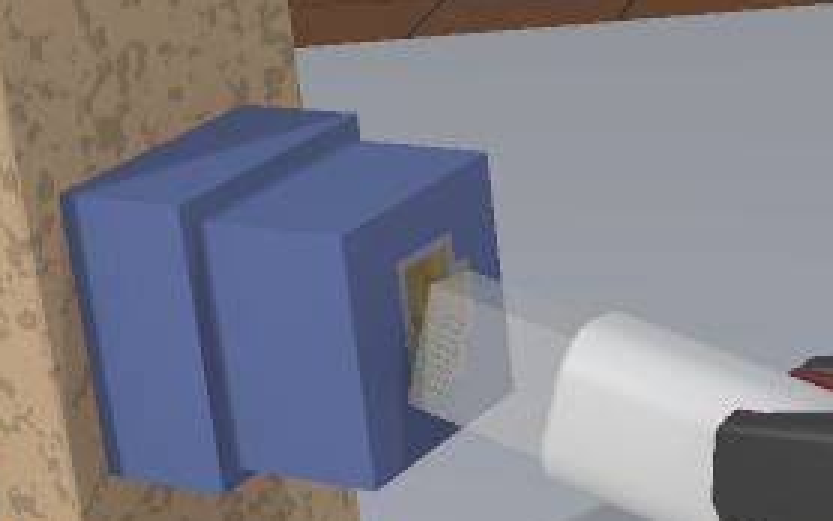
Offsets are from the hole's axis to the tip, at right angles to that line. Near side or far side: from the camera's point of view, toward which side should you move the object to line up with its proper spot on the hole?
Far side
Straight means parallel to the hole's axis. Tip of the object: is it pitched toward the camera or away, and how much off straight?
Toward, 7°
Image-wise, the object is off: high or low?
Low
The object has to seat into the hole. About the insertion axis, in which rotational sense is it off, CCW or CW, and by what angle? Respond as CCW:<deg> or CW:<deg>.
CW:10
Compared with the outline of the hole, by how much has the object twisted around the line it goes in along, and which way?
Clockwise, 10°.
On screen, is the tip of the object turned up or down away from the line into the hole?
up
